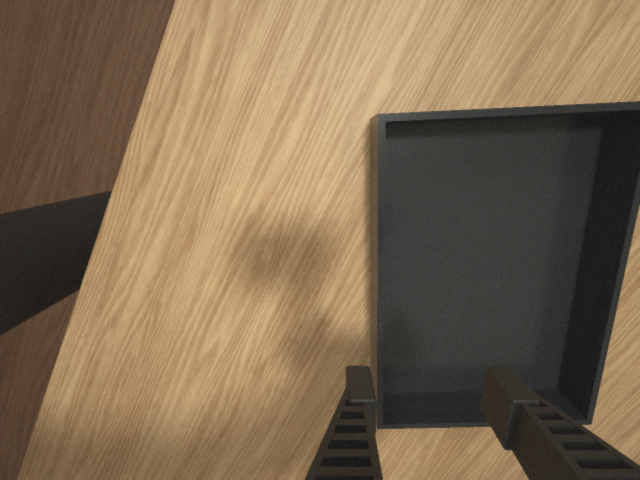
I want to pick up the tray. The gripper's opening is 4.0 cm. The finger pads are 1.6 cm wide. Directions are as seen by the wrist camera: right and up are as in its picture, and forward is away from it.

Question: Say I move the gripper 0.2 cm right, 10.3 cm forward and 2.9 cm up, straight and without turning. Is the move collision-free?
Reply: Yes.

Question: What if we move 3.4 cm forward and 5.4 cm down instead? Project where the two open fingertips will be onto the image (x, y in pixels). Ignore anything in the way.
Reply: [358, 471] and [445, 472]

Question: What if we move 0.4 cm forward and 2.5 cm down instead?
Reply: [367, 451] and [477, 452]
